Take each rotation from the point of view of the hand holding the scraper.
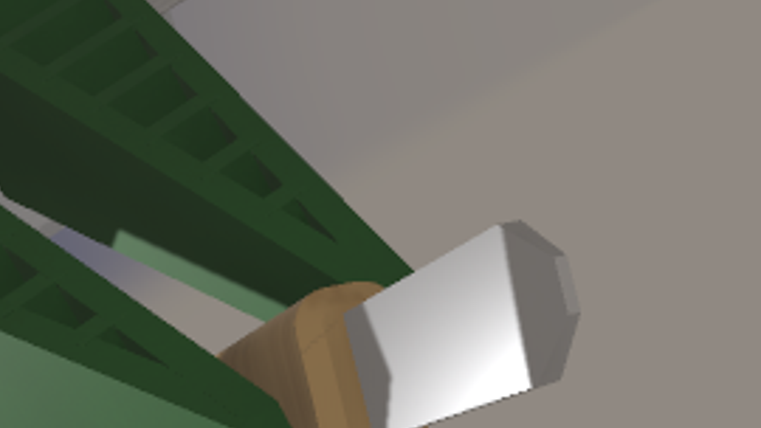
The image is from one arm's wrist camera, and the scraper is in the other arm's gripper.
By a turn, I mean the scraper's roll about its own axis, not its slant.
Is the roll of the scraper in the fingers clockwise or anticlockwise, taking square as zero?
Anticlockwise
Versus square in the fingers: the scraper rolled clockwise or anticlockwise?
Anticlockwise
